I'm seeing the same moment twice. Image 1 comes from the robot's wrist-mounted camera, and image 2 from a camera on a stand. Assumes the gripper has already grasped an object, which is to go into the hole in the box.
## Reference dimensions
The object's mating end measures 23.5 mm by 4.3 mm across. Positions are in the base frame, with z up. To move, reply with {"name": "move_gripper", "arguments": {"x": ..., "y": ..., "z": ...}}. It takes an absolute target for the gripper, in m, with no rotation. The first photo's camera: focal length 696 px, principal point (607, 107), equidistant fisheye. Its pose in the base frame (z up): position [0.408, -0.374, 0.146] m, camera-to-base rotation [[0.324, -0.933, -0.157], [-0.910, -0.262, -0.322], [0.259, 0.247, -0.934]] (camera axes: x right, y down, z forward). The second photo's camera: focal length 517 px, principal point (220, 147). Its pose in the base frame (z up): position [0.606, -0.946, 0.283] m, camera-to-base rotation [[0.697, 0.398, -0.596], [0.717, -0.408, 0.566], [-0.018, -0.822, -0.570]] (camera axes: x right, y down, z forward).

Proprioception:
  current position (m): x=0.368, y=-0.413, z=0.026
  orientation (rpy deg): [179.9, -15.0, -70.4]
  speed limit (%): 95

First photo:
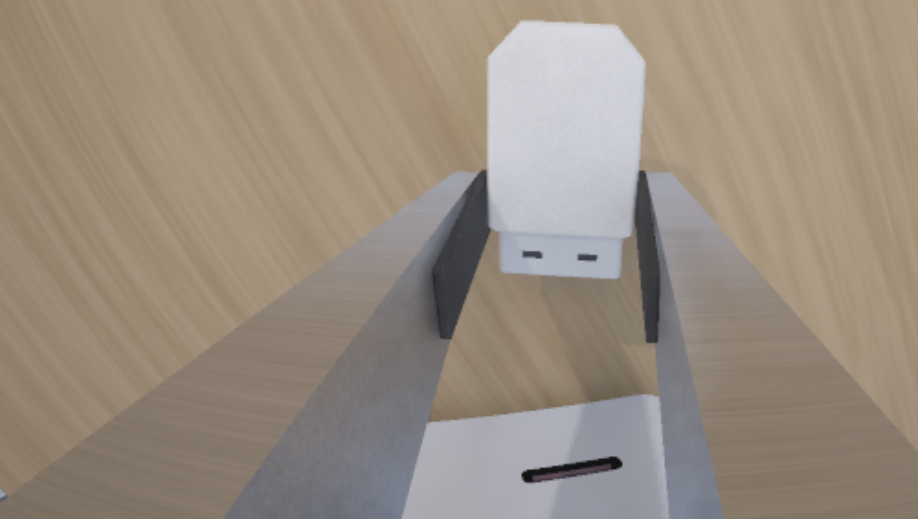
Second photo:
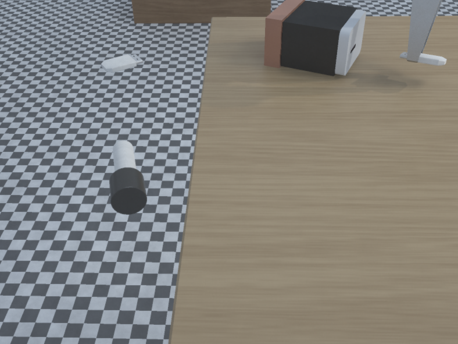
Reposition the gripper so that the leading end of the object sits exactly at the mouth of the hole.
{"name": "move_gripper", "arguments": {"x": 0.316, "y": -0.433, "z": 0.024}}
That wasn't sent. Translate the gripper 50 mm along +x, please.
{"name": "move_gripper", "arguments": {"x": 0.418, "y": -0.413, "z": 0.026}}
